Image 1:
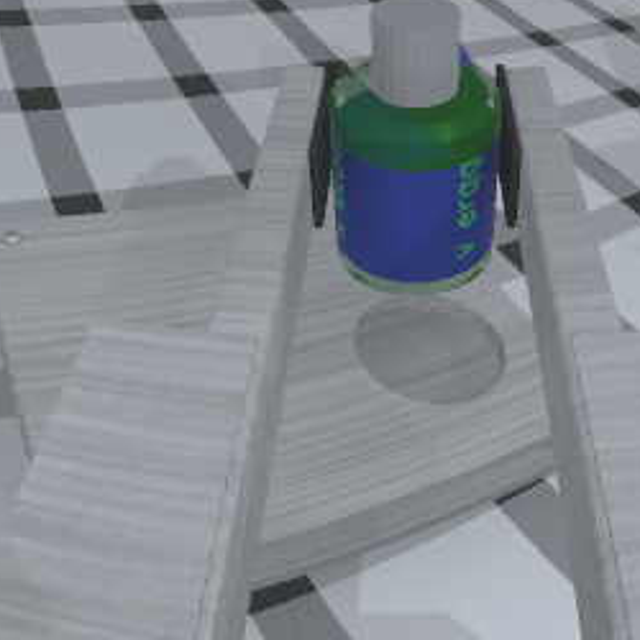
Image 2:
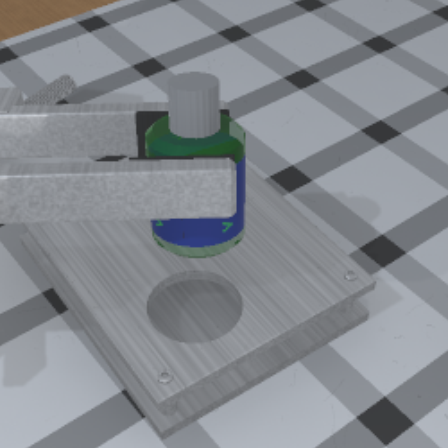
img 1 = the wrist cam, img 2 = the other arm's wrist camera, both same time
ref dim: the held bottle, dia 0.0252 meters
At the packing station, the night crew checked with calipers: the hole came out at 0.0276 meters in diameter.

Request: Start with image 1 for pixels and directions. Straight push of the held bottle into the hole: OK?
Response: Not yet. Swing the held bottle's rear end 11° right and 3° away from the camera, pivoting on its lower end. Move the held bottle 7.4 mm right. Then guide it straight in.
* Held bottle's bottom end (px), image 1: (414, 252)
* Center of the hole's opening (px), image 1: (431, 345)
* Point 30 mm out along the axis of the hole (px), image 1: (472, 222)
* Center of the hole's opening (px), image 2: (194, 305)
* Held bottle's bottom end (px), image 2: (198, 236)
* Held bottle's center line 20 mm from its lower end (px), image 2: (196, 171)
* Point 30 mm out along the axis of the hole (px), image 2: (191, 229)
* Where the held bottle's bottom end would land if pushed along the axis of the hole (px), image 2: (200, 286)
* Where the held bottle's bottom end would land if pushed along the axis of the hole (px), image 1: (391, 333)

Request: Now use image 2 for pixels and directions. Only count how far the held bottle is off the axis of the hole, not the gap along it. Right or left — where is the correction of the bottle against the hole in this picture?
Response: Left
